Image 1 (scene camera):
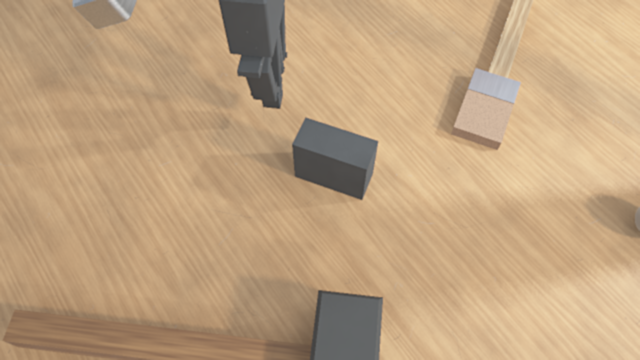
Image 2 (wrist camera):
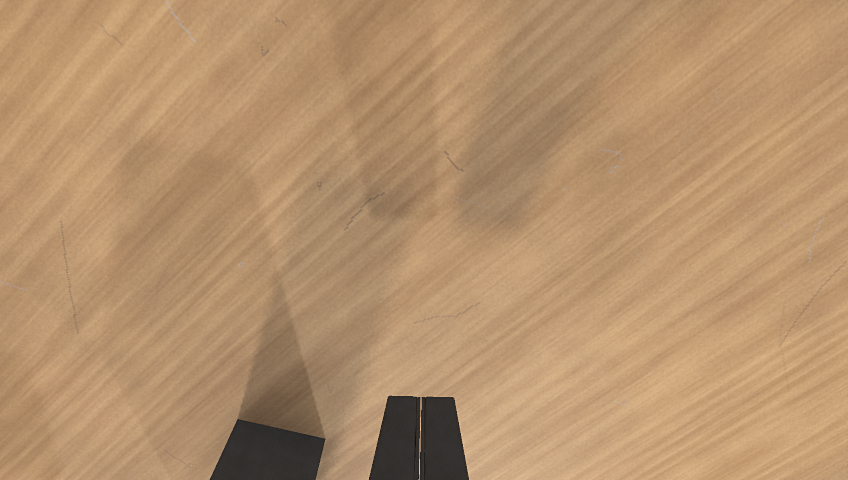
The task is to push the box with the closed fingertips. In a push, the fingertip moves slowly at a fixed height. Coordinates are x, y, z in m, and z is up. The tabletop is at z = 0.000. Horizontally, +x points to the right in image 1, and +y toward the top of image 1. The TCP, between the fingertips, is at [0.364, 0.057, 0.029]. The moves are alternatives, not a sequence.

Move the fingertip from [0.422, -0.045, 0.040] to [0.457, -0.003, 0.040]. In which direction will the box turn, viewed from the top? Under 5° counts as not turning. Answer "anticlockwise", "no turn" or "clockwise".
anticlockwise

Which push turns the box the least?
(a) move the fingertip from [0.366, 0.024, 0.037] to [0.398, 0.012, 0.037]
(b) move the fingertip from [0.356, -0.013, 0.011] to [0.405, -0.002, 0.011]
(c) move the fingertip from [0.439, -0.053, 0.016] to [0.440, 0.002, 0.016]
(a)

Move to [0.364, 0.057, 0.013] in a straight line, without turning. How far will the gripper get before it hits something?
All the way
